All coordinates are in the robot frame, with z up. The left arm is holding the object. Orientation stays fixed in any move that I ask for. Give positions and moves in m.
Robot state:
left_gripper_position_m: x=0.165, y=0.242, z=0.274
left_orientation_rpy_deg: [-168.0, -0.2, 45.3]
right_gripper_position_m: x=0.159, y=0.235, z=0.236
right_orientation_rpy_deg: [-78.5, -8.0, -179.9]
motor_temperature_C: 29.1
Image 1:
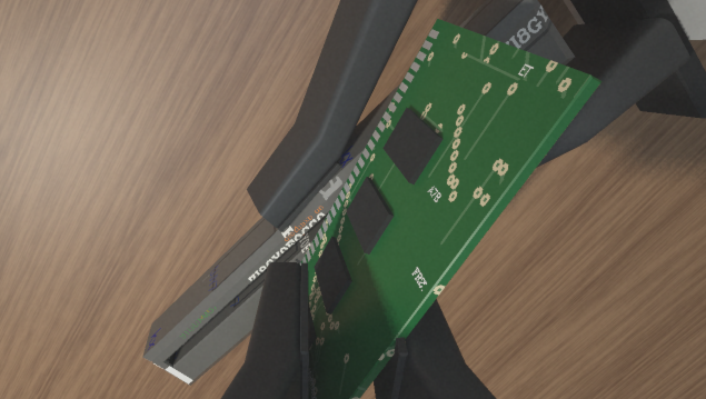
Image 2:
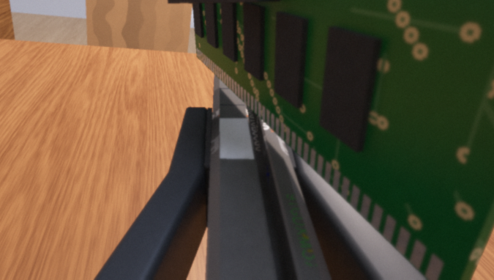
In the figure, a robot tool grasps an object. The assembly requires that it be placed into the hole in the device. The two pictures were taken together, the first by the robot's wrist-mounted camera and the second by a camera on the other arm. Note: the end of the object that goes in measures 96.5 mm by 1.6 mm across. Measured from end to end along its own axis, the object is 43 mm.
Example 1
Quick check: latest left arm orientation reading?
[-168.0, -0.2, 45.3]
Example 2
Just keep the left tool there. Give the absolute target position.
x=0.165, y=0.242, z=0.274
